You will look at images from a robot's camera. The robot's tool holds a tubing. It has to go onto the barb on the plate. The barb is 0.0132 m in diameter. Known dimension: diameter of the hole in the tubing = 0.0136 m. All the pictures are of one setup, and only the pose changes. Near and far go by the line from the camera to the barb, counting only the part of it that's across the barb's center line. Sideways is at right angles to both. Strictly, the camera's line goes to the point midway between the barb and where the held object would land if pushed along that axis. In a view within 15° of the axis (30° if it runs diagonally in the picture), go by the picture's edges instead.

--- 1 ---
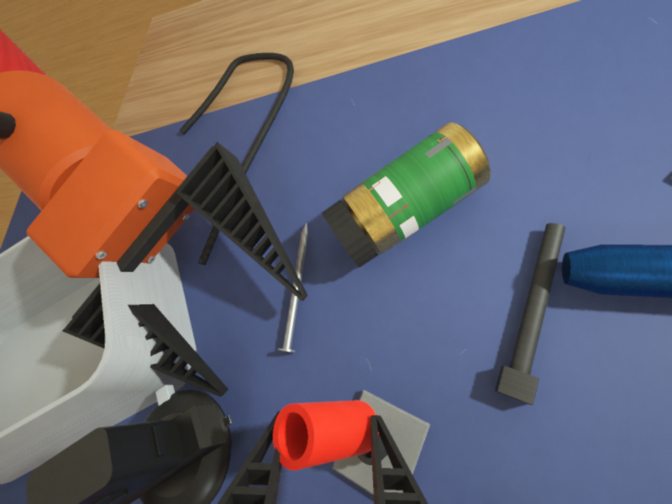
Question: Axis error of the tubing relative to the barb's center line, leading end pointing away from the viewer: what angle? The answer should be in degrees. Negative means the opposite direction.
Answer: -19
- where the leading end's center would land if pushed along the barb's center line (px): x=367, y=423

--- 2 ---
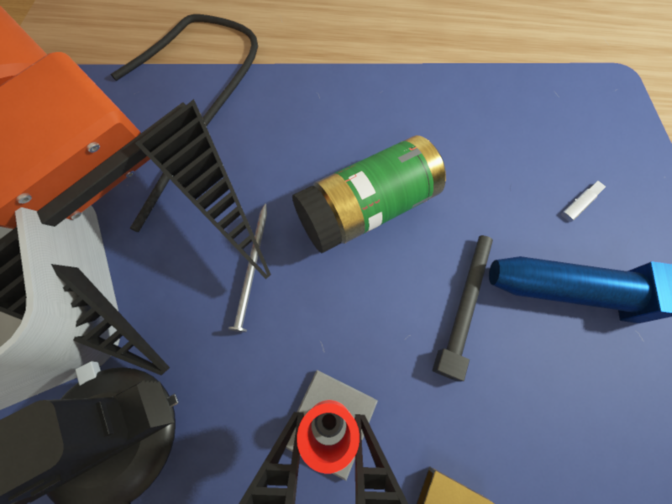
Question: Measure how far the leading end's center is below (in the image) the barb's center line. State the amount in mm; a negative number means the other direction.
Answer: 0.0
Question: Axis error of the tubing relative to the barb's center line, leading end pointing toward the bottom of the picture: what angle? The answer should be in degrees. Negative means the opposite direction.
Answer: 0
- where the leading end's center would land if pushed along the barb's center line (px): x=329, y=421

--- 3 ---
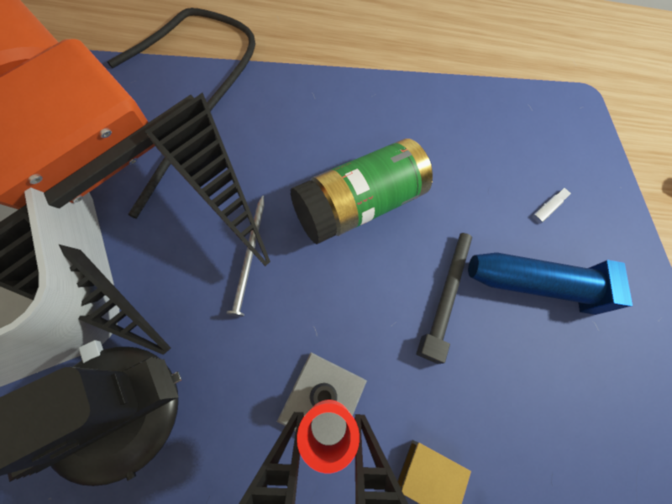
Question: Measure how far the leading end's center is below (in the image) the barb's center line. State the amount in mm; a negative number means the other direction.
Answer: +9.6
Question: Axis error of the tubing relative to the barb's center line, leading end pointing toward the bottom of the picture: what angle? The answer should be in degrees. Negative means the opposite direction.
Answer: 0
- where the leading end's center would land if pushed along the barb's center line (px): x=324, y=419

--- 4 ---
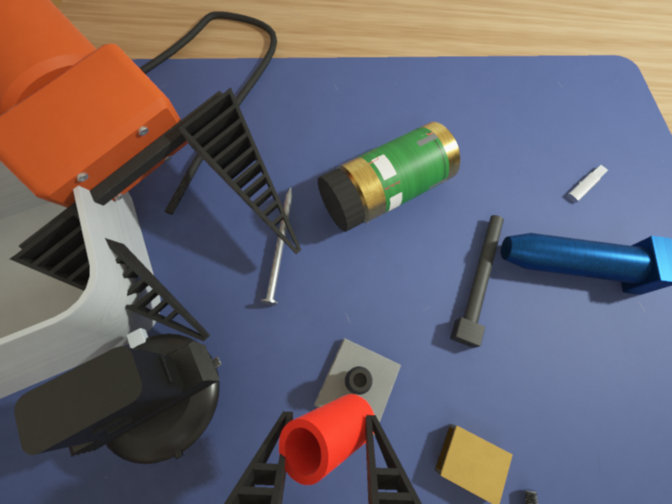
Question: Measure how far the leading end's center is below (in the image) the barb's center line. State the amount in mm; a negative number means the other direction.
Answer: +14.9
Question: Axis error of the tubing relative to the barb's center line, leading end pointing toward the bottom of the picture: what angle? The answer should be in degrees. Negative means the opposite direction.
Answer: -11
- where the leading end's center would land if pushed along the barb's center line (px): x=350, y=414

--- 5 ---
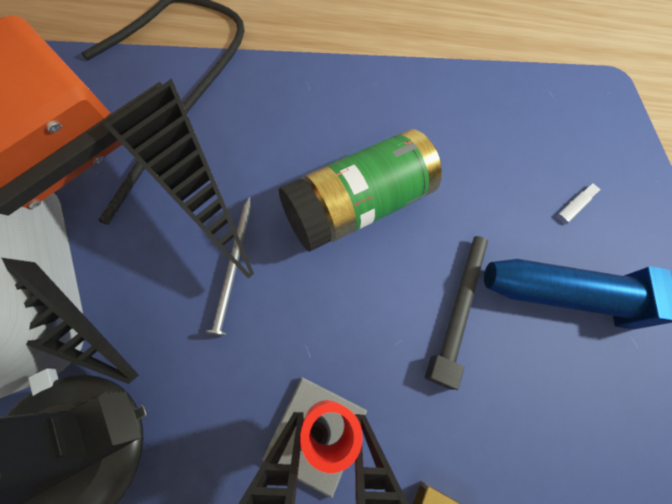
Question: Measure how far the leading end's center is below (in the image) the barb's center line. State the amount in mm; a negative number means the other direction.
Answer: -3.9
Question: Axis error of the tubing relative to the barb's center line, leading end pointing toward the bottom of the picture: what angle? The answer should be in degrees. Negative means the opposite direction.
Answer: 0
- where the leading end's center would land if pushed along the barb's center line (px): x=326, y=424

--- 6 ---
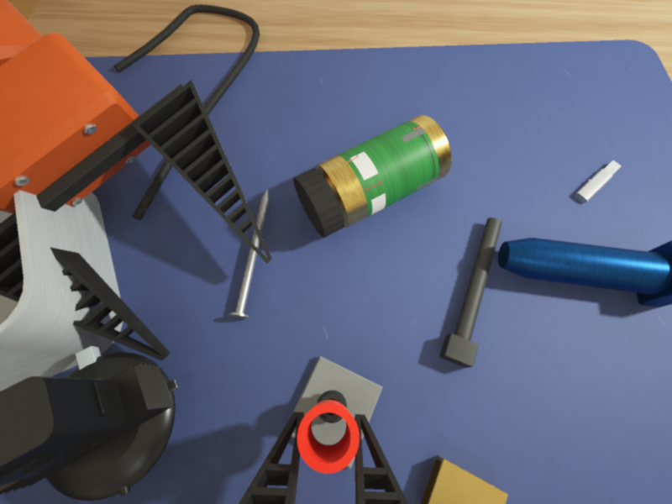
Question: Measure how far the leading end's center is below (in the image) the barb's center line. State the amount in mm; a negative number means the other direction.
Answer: +6.4
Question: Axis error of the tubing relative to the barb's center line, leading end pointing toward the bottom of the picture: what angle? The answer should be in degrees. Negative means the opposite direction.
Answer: 0
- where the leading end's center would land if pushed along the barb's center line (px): x=329, y=423

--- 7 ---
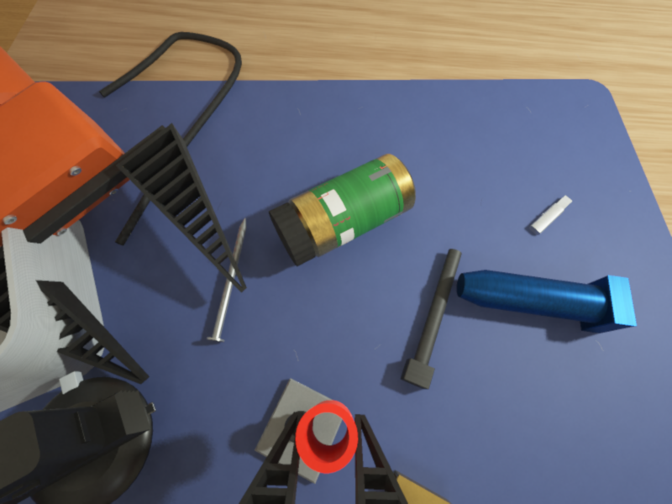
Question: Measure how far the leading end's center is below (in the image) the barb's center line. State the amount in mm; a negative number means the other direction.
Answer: -3.8
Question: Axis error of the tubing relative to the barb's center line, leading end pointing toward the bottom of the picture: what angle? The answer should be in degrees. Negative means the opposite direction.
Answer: 0
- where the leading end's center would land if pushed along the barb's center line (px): x=329, y=419

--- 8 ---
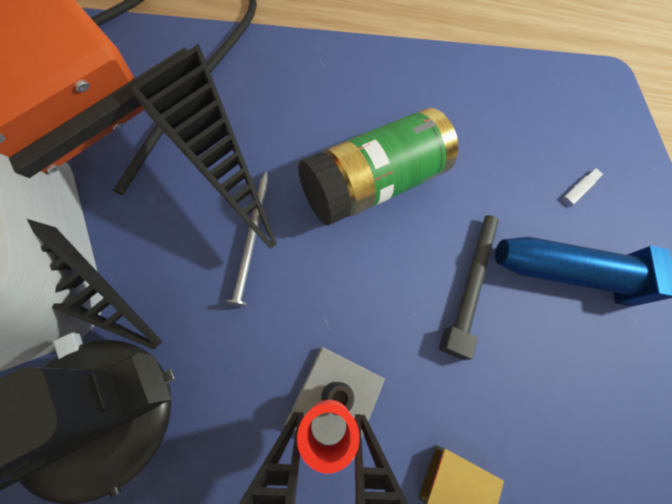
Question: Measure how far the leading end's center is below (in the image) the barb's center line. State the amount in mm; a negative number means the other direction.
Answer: +9.5
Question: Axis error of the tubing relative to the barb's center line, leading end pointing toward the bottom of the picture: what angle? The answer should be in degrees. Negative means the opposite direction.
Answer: +1
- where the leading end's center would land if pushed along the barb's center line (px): x=328, y=424
